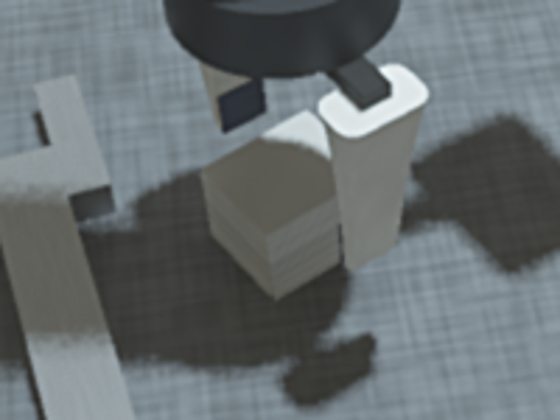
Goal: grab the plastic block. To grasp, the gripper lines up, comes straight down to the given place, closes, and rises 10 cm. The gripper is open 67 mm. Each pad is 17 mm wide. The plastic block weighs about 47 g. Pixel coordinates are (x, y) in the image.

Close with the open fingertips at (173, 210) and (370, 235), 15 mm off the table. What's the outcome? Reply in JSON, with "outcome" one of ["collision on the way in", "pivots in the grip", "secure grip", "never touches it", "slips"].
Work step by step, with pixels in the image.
Way in: clear.
The fingers overlap it by 18 mm from their tips.
Width at the pads: 48 mm
Once gripped, the pads press on it about 10° from head-on.
Weight: about 47 g
Center of mass: (291, 204), 8 mm horizontally from the middle of where it's gripped
The pads can hold that.
Answer: {"outcome": "secure grip"}
